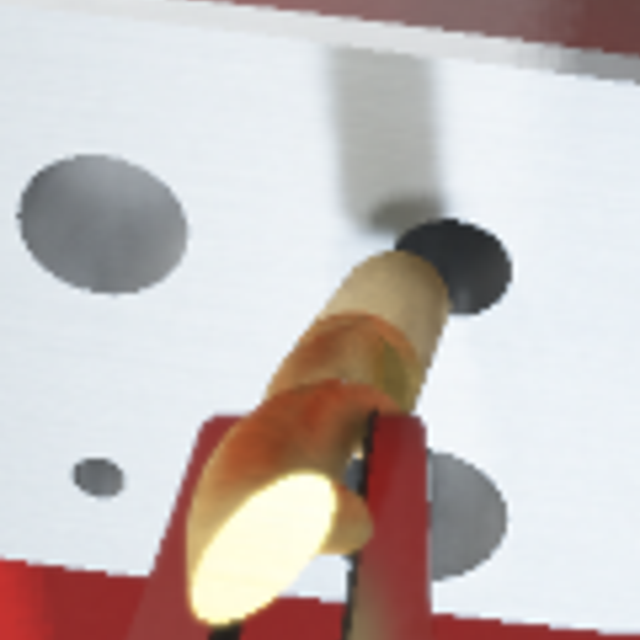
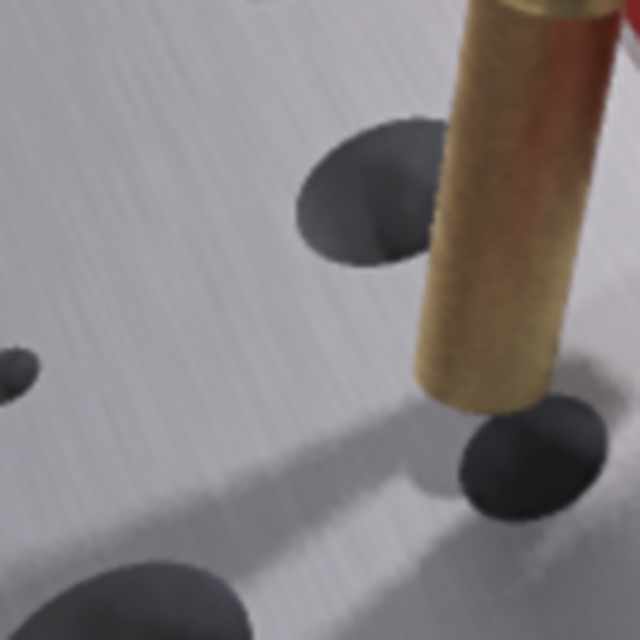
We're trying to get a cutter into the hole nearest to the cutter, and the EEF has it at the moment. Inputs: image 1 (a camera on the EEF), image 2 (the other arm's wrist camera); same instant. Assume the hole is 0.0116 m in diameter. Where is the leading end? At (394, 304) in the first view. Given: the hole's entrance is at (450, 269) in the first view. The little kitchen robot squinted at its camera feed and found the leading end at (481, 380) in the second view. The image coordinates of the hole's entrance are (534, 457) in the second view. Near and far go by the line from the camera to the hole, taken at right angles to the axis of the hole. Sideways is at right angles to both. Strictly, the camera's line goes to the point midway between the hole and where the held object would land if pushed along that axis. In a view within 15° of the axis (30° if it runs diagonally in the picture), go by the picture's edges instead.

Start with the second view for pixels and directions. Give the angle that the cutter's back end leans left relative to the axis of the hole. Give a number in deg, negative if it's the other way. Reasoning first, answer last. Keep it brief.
Leading end at (481, 380)
30 mm back along its center line: (538, 55)
If it were straight, that would be at (312, 137)
The difference has a component of 237.0 px right
At about 15.71 px/mm, that's 237.0 / 15.71 = 15.1 mm
Its back end leans asin(15.1 / 30) = 30° that way, so its leading end points left
Answer: -30

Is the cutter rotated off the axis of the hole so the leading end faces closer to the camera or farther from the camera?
Closer

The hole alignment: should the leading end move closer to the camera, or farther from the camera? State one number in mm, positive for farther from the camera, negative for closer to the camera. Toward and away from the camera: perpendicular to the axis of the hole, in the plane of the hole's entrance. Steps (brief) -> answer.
The second view: leading end at (481, 380), hole at (534, 457)
The first view: leading end at (394, 304), hole at (450, 269)
Let g be the gap along the axis, d the offset away from the second view's camera, and s the offset to the right in the second view
s ≈ 0.0 mm
In the second view it looks 7.1 mm out along the axis: 0.6 g + 0.8 d = 7.1
In the first view it looks -4.7 mm across the axis (right is positive): -1.0 d - 0.03 s = -4.7
Solving: g = 5.6 mm, d = 4.7 mm
Answer: -4.7

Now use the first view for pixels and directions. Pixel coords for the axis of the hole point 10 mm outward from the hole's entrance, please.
(444, 339)

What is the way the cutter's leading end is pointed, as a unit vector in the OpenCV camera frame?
[0.00, -0.17, 0.99]

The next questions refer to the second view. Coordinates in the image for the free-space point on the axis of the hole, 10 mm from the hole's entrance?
(487, 390)

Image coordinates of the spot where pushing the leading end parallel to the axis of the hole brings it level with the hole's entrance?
(507, 417)

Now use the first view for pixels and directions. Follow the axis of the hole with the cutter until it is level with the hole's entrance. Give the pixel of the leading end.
(399, 266)
